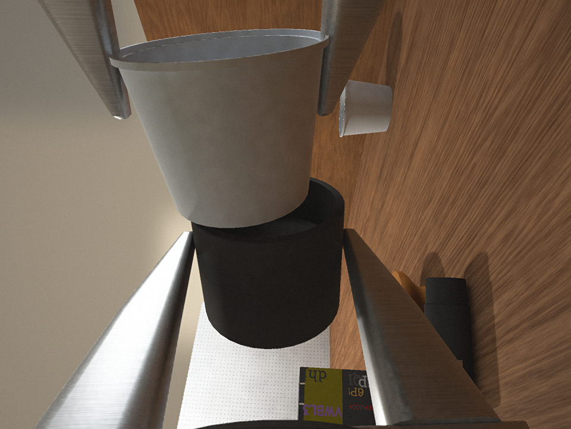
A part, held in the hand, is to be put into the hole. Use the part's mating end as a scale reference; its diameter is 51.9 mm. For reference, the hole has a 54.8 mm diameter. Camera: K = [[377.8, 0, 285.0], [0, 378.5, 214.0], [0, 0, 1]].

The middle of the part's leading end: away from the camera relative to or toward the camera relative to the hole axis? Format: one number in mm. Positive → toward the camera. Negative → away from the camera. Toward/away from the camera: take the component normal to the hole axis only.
0.3

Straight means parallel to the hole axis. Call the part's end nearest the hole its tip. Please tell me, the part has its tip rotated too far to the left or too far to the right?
Too far to the right.

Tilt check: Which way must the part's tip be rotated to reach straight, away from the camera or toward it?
The tip must be rotated 3° toward the camera.

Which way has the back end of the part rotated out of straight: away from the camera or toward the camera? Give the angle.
Toward the camera, 3°

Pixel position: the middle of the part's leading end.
(242, 191)

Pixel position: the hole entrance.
(267, 201)

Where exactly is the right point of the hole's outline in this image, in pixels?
(334, 196)

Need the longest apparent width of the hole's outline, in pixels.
137 px

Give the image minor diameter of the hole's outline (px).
62 px

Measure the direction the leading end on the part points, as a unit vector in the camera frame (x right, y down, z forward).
[0.06, 0.85, 0.52]

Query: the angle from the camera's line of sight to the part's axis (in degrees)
63°

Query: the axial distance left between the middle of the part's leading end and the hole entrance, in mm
5.2 mm

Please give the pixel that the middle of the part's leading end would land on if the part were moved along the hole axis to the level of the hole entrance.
(243, 203)
